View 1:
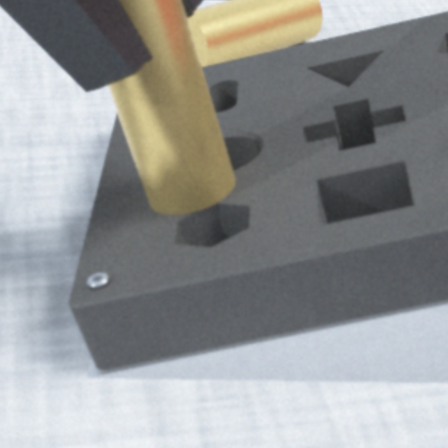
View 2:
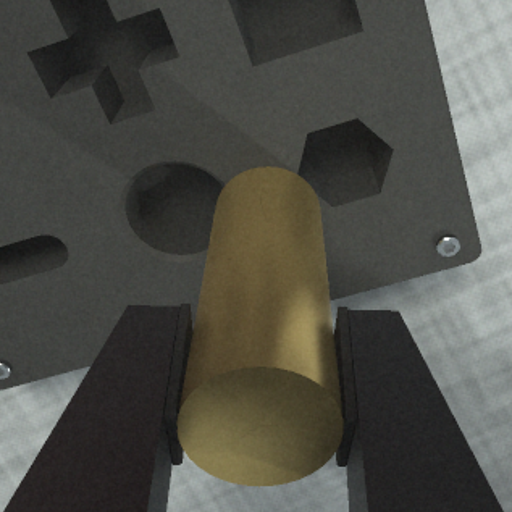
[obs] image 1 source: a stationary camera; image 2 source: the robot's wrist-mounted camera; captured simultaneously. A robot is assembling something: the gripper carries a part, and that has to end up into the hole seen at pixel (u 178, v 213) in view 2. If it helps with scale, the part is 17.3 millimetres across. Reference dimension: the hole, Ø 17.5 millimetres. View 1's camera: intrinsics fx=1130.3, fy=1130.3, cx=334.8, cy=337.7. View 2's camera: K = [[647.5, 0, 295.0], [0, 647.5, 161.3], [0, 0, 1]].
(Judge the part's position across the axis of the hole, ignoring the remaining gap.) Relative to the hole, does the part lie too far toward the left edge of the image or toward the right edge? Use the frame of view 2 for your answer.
It lies too far toward the right edge.

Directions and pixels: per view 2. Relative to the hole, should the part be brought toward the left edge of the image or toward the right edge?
It should be brought toward the left edge.
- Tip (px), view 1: [192, 191]
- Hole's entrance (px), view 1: [218, 153]
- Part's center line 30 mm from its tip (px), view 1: [145, 46]
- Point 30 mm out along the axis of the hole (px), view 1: [175, 14]
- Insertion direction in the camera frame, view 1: [0.21, 0.78, 0.58]
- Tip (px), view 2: [268, 213]
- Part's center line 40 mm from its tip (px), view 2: [261, 400]
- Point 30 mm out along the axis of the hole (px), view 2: [144, 338]
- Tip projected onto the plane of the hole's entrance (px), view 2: [268, 212]
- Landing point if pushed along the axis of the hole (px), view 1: [192, 191]

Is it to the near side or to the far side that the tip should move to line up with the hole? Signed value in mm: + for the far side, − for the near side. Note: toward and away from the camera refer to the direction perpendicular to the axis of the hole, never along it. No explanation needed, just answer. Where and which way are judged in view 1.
13.0

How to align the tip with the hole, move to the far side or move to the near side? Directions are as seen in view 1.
Far side
